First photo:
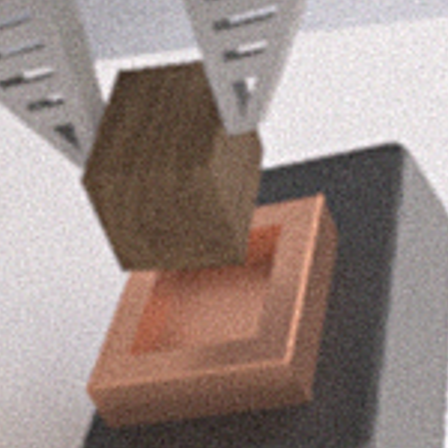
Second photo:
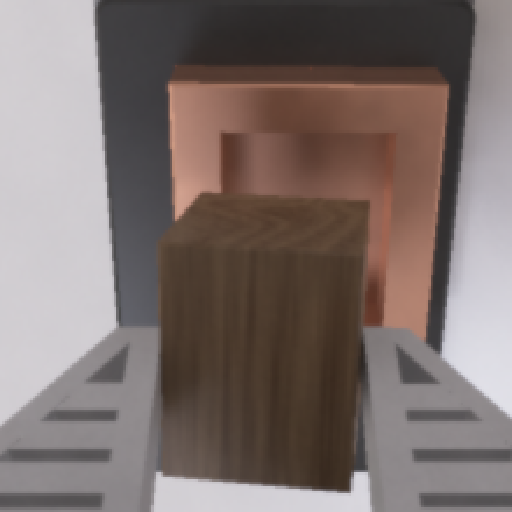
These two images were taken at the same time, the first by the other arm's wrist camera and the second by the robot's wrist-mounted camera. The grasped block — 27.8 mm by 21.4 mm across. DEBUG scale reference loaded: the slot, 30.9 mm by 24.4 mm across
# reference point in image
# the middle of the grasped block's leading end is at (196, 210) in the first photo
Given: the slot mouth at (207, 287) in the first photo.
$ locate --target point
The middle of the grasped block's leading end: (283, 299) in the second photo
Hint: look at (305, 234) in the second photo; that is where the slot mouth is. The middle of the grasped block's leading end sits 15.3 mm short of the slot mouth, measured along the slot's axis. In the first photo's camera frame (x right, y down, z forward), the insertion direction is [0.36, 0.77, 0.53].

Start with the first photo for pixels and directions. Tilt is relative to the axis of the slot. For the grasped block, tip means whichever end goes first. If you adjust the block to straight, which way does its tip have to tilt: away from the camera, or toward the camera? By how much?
Toward the camera, 11 degrees
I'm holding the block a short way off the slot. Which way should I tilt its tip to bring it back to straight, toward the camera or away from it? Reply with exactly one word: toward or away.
toward
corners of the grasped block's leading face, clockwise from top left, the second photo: (202, 191), (370, 200), (360, 401), (203, 389)
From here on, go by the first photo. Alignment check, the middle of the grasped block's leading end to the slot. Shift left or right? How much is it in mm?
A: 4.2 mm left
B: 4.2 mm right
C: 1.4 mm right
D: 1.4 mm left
A
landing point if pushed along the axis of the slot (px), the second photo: (281, 248)
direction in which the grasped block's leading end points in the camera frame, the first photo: [0.24, 0.70, 0.67]
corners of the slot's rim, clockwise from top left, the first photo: (166, 245), (283, 222), (256, 337), (127, 356)
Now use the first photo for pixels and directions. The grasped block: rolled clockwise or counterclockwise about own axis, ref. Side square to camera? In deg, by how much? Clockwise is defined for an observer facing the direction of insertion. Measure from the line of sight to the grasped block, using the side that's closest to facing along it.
clockwise, 24°
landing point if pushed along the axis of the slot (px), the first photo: (227, 275)
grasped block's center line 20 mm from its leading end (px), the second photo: (259, 364)
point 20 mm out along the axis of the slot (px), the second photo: (312, 300)
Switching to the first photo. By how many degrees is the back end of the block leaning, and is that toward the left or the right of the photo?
4°, toward the right.
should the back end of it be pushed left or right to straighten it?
left
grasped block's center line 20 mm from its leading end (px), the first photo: (163, 124)
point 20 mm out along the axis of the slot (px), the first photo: (164, 201)
